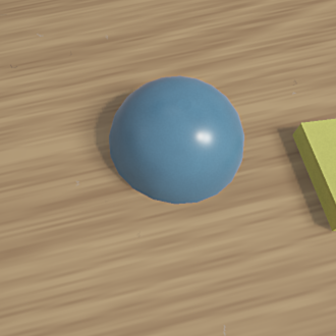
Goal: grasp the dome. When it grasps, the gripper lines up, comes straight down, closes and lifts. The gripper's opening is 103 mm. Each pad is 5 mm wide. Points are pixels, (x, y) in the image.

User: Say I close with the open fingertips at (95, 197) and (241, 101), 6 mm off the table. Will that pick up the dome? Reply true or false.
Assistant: true
